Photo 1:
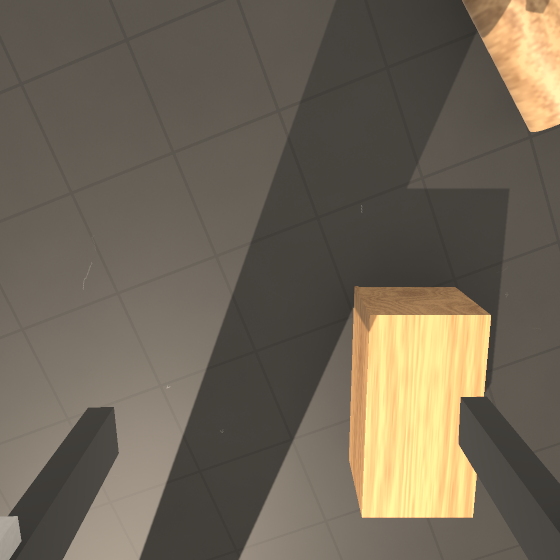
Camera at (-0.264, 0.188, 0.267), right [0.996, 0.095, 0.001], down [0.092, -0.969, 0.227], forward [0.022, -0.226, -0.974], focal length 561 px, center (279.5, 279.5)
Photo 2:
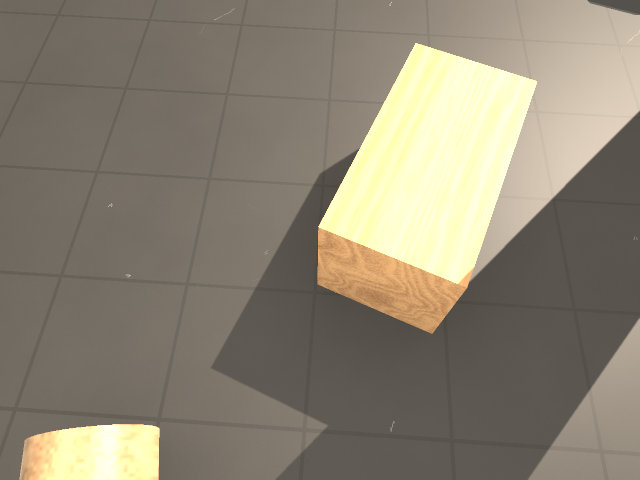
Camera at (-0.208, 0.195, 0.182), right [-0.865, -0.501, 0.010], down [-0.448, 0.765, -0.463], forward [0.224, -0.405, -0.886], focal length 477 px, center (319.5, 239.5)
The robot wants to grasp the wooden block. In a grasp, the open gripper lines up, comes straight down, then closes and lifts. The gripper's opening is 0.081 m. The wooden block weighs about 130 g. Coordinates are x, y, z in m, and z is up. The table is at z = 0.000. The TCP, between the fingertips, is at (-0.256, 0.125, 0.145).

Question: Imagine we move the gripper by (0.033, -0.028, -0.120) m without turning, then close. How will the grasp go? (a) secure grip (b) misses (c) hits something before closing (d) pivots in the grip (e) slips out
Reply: c
